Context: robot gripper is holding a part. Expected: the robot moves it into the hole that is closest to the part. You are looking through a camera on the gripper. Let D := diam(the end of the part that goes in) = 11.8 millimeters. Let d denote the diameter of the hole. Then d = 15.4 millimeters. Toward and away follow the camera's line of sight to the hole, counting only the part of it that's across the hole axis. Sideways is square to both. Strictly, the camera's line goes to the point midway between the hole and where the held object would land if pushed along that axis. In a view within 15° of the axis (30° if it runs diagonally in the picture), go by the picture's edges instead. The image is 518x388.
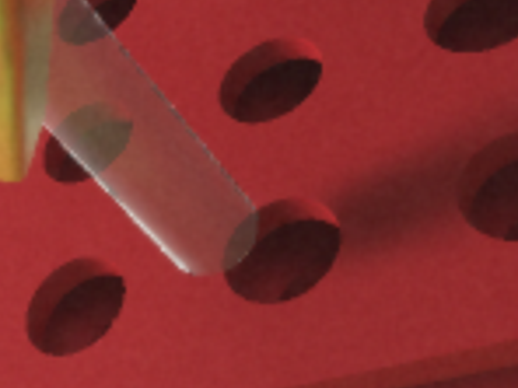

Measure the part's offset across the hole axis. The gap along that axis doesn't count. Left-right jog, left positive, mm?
-5 mm

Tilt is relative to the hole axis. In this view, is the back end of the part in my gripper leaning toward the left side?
Yes

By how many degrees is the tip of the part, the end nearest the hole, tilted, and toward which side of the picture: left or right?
2° to the right

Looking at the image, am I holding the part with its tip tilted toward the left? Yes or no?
No

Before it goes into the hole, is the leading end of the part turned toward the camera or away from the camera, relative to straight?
away

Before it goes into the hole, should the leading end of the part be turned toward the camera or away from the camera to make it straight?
toward

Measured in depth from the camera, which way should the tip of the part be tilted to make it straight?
Toward the camera
